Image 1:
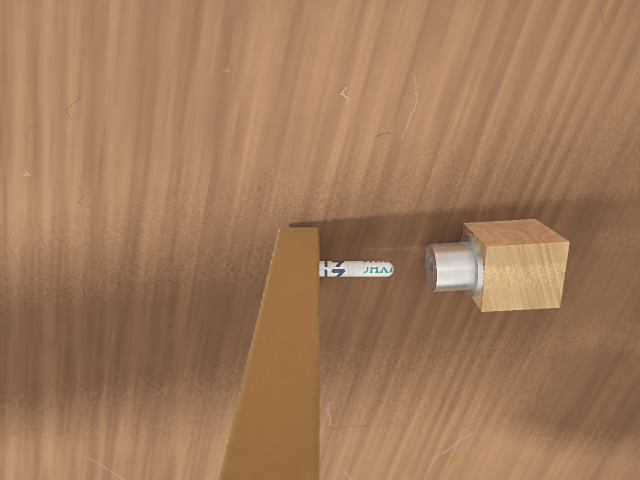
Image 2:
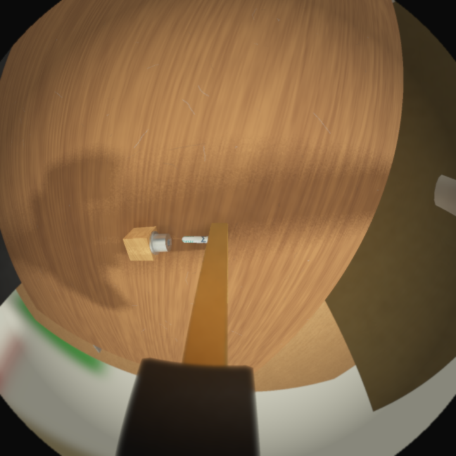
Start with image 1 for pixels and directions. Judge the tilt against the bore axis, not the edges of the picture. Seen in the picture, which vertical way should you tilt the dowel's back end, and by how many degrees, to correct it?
Down, 3°

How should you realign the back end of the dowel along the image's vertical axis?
Tilt it down

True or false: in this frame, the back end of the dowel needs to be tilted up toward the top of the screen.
False

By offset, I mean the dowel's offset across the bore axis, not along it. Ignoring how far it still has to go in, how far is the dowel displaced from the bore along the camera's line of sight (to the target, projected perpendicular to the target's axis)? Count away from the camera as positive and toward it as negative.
+2.3 mm

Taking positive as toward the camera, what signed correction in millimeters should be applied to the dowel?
+2.3 mm
